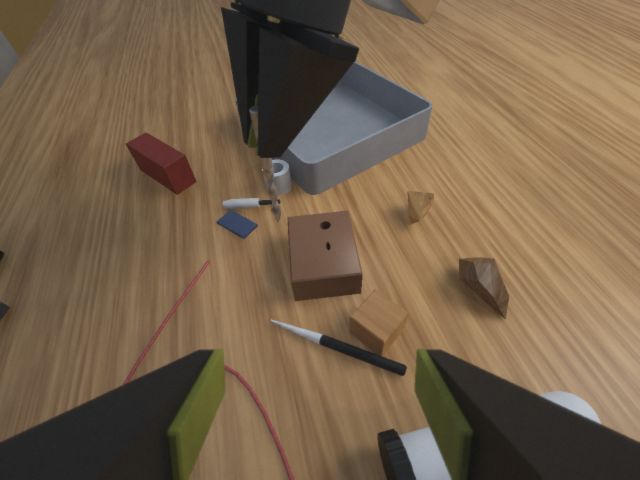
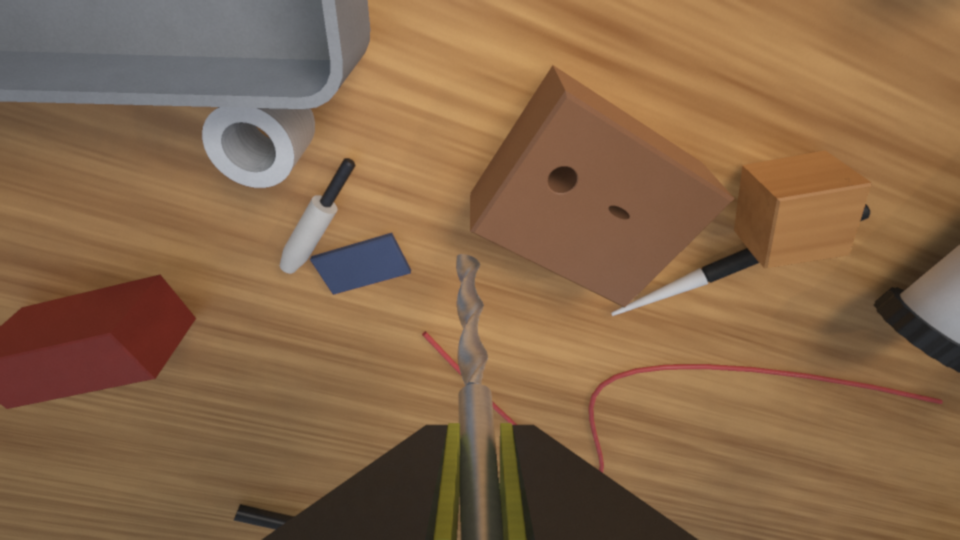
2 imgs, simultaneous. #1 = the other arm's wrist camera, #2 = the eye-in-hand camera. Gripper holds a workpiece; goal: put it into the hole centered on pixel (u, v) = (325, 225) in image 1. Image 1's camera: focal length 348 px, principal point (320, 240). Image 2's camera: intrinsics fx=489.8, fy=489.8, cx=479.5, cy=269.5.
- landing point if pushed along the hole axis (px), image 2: (468, 255)
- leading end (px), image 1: (277, 218)
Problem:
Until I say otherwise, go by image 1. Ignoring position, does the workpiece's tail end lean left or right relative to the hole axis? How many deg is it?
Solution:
1 deg right
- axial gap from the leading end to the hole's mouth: 2 mm
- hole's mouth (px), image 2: (562, 180)
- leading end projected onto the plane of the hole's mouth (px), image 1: (277, 220)
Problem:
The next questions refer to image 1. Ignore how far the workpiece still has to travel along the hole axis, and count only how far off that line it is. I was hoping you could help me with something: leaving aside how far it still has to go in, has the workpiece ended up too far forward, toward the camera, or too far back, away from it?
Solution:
back
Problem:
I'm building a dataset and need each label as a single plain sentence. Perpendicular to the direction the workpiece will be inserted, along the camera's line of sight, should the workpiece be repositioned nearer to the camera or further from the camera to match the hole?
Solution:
It should be repositioned nearer to the camera.
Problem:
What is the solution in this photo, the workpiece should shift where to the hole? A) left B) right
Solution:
B
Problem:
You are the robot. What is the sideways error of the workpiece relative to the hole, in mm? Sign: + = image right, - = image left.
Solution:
-33 mm
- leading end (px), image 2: (467, 259)
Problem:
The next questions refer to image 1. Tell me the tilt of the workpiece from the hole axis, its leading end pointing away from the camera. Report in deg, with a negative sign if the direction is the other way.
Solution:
2
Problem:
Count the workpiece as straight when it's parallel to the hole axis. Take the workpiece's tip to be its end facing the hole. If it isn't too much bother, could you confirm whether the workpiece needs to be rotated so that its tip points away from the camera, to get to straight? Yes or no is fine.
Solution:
No
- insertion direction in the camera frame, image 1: [0.05, 0.64, 0.77]
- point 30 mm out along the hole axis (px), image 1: (323, 193)
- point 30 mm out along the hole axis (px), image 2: (582, 243)
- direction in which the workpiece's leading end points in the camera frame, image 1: [0.03, 0.61, 0.79]
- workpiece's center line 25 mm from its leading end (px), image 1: (272, 193)
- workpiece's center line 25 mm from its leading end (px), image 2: (470, 318)
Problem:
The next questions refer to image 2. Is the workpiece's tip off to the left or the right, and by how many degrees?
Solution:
The left, 2°
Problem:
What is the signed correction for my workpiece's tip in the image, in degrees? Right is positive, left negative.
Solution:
2°
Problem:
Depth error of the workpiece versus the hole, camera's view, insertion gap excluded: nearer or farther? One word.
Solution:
farther
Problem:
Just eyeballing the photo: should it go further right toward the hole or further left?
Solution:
It should go further right.
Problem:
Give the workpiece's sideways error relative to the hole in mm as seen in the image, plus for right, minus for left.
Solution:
-28 mm
